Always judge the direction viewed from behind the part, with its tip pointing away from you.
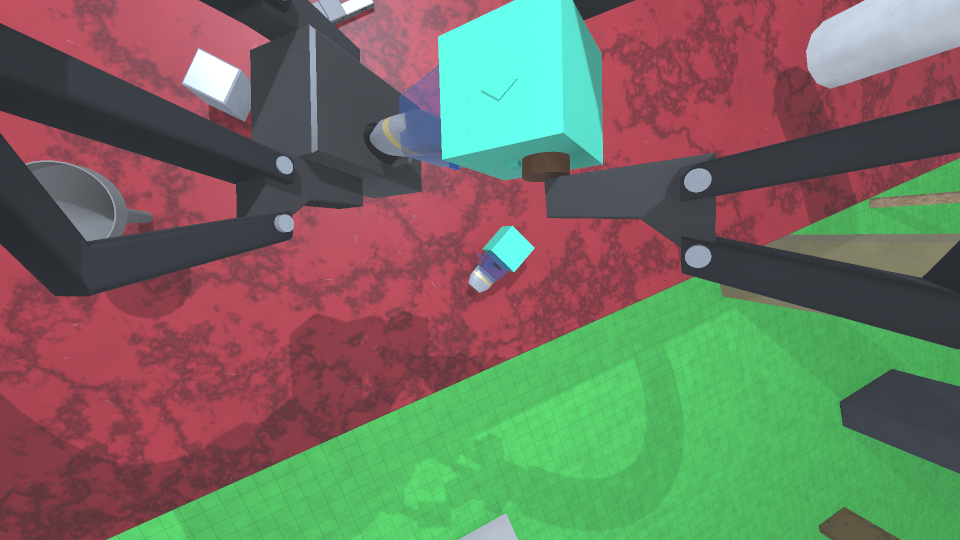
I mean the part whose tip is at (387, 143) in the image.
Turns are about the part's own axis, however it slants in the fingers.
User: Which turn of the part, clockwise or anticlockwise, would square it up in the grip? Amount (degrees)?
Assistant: 9 degrees anticlockwise
